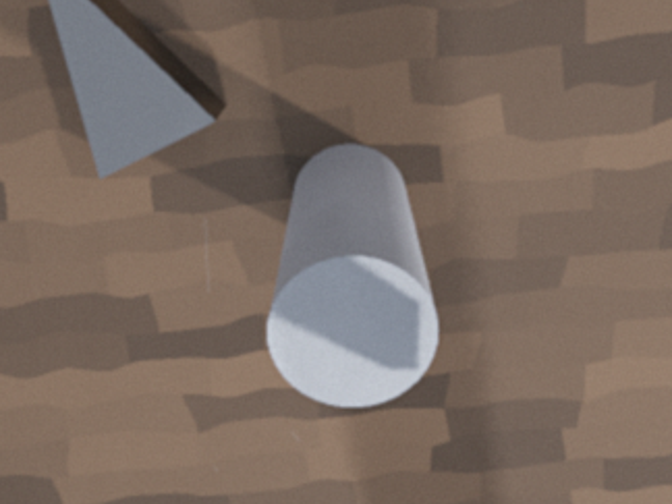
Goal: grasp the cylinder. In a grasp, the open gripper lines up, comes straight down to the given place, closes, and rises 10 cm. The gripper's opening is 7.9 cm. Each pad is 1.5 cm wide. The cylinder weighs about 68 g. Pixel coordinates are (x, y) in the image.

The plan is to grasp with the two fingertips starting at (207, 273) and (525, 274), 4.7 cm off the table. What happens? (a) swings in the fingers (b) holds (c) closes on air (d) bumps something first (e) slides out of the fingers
b
